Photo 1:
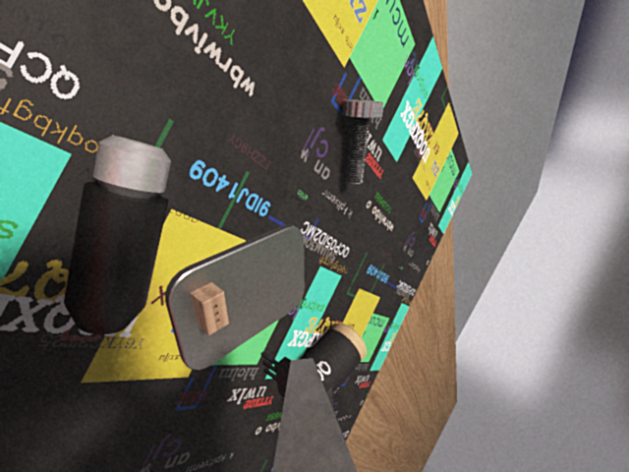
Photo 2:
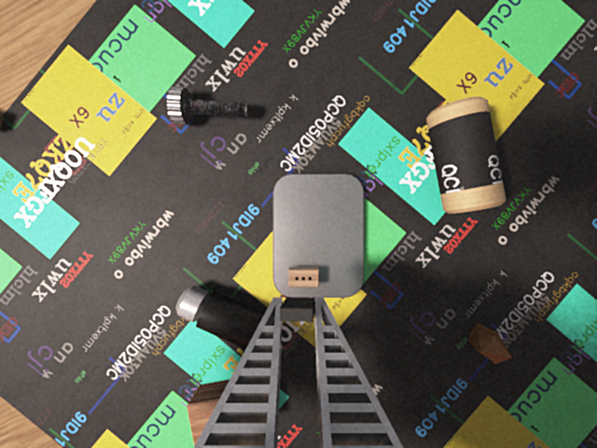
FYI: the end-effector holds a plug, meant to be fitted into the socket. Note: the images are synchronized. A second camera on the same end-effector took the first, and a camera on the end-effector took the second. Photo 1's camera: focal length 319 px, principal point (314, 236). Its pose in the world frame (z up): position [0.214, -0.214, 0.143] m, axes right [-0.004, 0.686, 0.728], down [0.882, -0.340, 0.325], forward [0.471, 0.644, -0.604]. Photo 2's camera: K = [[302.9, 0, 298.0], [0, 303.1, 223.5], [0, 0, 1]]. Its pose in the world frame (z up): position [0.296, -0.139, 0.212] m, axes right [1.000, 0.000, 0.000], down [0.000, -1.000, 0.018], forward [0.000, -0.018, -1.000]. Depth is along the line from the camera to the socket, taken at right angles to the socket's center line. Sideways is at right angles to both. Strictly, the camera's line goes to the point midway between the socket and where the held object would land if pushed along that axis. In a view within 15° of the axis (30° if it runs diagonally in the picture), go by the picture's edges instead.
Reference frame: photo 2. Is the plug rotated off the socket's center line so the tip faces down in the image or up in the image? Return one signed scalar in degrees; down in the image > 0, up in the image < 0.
3
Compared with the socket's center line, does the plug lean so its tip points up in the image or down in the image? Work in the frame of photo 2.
down
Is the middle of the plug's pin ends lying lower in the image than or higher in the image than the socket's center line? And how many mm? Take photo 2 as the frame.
2.3 mm lower
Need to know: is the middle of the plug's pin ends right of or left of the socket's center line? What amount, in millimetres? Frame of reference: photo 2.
1.2 mm left
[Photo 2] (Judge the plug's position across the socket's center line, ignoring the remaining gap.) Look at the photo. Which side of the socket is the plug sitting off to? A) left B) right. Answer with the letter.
A
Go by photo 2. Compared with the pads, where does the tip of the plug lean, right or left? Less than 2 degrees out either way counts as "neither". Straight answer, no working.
right
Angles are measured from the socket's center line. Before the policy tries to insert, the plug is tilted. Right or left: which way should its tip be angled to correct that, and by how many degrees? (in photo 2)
Left, 5 degrees
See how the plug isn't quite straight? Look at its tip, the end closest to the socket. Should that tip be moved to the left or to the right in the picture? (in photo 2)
Left
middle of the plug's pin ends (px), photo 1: (263, 361)
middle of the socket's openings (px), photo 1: (216, 314)
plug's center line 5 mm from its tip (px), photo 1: (274, 369)
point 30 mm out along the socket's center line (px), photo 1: (266, 357)
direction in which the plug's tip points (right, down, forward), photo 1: [-0.76, -0.23, 0.61]
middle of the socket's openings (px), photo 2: (303, 278)
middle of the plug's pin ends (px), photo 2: (302, 298)
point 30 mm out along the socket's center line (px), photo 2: (304, 292)
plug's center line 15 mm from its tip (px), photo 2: (299, 306)
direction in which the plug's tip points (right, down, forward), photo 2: [0.09, 0.03, 1.00]
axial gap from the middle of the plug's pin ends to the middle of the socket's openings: 31.5 mm
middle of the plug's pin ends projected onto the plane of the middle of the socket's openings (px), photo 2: (301, 282)
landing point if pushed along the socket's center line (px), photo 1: (210, 314)
